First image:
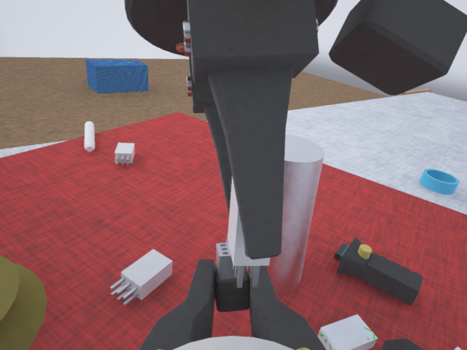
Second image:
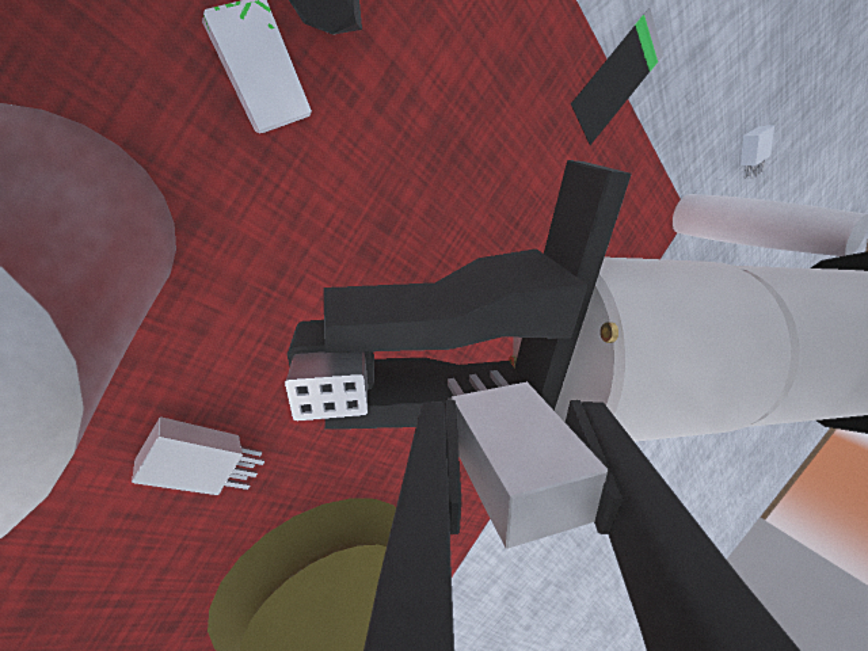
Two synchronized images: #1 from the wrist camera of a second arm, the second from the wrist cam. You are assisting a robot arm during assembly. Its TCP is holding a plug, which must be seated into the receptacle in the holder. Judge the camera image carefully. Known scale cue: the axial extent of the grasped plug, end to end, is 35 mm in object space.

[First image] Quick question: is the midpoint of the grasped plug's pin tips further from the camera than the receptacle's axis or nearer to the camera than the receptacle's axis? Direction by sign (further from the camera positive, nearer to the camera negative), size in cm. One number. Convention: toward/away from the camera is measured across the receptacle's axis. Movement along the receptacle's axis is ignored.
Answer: -3.2

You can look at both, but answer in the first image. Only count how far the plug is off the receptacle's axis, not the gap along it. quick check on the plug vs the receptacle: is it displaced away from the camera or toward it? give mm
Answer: toward the camera, 32 mm

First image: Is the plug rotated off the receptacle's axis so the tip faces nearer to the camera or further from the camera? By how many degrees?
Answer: further, 9.1°

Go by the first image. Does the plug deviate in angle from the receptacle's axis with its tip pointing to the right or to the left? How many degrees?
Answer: left, 5.3°

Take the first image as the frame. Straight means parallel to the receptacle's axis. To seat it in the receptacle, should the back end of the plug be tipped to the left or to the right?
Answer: left

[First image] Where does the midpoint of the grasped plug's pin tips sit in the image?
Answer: (244, 276)

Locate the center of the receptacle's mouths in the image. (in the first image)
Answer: (230, 248)

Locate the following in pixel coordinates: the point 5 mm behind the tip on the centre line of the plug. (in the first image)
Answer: (245, 263)

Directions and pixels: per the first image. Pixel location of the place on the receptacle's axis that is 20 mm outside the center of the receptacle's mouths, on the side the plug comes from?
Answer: (229, 204)

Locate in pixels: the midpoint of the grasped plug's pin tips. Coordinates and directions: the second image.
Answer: (472, 387)

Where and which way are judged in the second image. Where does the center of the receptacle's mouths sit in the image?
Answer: (327, 398)

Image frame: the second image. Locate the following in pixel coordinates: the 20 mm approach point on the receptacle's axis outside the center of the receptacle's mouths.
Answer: (316, 470)

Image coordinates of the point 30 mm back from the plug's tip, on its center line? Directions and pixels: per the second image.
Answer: (541, 487)

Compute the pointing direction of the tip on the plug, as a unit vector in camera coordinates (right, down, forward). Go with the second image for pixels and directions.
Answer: [-0.29, -0.41, 0.87]

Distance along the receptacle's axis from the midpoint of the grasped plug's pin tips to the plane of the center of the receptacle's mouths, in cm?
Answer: 0.1 cm

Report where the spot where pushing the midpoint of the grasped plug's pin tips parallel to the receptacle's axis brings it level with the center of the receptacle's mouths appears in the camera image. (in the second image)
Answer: (470, 383)

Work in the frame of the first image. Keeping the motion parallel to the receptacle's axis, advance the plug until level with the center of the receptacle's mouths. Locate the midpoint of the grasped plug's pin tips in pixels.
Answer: (244, 280)

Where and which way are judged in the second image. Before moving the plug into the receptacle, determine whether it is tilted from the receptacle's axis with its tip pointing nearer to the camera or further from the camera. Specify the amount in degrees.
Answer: further, 3.8°

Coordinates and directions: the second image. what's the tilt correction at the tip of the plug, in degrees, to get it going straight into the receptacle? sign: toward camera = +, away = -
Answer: +3.8°
